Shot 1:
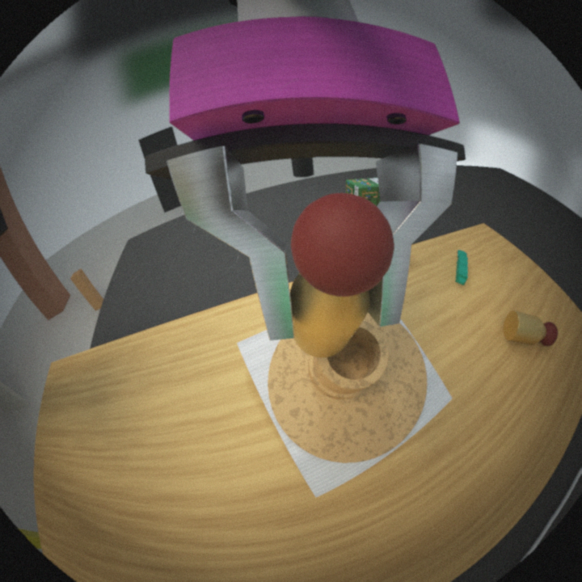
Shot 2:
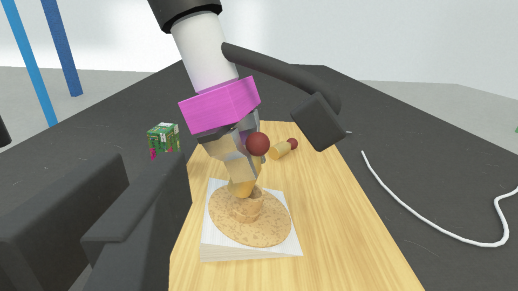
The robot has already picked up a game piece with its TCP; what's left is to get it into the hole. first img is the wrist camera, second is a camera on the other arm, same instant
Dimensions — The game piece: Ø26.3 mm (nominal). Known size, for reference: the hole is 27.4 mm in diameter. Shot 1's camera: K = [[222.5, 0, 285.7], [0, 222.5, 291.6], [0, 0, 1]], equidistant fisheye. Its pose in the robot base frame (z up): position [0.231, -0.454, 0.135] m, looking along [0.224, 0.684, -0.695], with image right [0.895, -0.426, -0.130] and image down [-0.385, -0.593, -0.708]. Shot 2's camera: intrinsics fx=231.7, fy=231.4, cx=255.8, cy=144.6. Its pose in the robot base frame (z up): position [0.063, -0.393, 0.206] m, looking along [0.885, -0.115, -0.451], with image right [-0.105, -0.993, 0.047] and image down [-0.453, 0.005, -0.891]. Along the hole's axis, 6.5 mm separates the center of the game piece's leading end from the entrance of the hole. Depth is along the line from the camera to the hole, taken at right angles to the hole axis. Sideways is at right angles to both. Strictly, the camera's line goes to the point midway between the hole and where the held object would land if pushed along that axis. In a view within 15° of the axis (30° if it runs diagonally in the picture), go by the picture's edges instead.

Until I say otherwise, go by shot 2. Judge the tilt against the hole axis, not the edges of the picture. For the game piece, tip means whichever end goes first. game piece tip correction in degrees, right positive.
3

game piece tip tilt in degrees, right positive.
-3

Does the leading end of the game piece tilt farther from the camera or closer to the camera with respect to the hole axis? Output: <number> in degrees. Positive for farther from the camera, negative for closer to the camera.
3

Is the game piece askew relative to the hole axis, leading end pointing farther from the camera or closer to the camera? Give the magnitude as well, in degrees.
Farther, 3°

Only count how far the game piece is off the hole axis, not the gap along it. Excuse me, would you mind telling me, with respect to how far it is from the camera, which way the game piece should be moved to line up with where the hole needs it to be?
Farther from the camera

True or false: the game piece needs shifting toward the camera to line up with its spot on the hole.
False
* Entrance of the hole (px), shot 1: (354, 351)
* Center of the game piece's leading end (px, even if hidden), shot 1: (321, 329)
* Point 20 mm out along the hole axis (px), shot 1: (367, 336)
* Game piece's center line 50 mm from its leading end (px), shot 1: (337, 265)
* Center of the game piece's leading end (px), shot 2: (238, 189)
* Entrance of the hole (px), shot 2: (250, 190)
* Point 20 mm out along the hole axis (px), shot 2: (255, 176)
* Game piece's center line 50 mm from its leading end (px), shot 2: (254, 151)
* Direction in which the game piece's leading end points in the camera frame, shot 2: [-0.34, 0.83, 0.45]
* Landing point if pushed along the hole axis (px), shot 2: (237, 194)
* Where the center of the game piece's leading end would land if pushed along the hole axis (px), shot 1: (319, 334)
